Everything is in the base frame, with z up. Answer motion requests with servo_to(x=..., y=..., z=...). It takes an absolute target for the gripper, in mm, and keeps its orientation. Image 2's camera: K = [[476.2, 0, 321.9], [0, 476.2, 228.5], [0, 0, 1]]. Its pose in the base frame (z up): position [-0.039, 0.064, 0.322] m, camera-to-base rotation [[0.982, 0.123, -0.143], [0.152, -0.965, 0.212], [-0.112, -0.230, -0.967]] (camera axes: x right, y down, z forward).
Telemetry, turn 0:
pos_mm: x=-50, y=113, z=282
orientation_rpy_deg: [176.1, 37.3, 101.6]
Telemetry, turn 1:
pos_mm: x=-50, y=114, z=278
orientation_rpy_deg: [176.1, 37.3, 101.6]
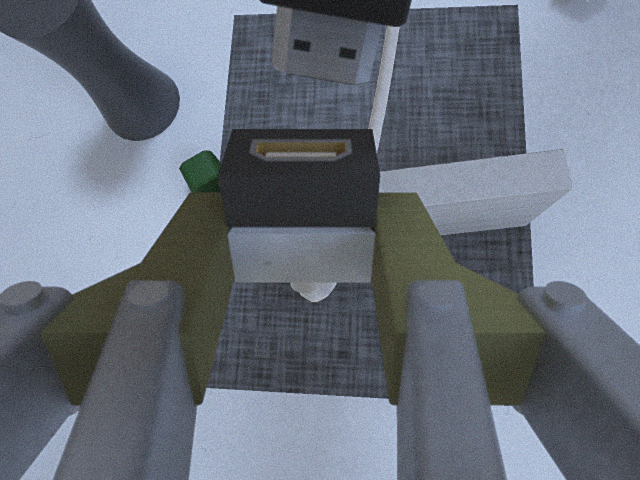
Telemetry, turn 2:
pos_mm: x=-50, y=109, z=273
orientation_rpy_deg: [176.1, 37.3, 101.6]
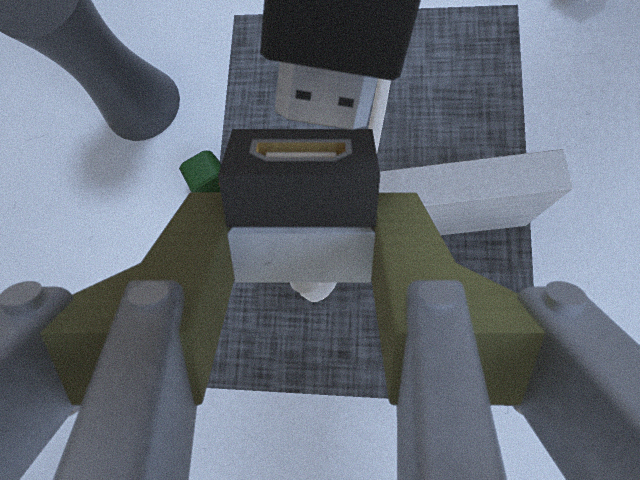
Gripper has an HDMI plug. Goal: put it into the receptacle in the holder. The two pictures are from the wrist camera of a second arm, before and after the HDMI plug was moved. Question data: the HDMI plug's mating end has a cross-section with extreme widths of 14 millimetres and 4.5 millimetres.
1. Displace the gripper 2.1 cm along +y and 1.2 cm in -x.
servo_to(x=-62, y=130, z=273)

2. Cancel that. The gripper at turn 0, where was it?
x=-50, y=113, z=282
